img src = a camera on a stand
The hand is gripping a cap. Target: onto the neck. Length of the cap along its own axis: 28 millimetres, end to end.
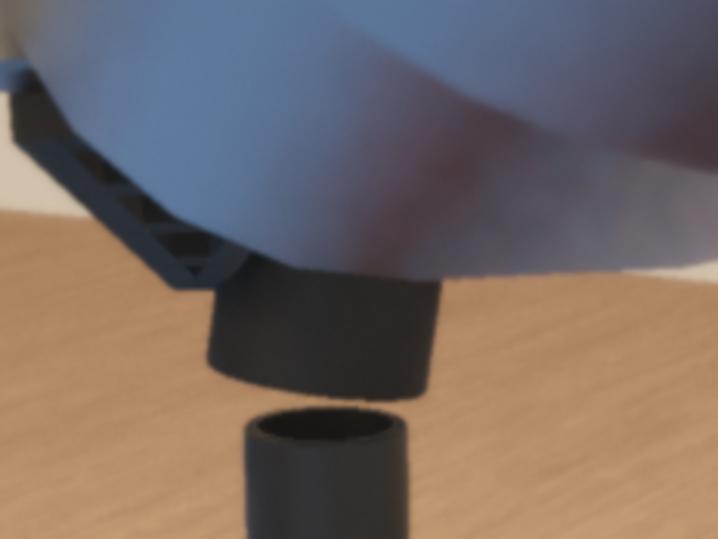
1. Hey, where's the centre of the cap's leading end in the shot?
(316, 378)

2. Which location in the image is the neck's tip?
(325, 423)

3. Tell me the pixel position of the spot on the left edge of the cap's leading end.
(204, 363)

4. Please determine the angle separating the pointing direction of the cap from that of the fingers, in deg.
66 degrees

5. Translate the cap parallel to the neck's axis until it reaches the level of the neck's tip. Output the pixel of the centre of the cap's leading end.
(317, 414)

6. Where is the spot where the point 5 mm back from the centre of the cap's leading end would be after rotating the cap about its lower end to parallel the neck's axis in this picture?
(315, 325)

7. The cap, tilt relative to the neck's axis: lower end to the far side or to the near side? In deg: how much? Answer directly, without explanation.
near side, 3 degrees

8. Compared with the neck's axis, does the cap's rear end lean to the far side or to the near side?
far side

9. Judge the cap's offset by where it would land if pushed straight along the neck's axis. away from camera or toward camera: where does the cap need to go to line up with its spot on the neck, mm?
toward camera, 3.8 mm

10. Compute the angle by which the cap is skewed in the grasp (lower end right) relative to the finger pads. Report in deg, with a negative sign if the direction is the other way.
-9

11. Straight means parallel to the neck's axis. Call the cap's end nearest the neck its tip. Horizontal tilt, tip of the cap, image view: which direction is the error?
Left

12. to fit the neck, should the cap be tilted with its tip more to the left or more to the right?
right

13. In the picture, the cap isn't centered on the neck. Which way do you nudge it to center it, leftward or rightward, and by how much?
Rightward, 0.7 mm

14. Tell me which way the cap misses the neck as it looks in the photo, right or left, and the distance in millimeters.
Left, 0.7 millimeters
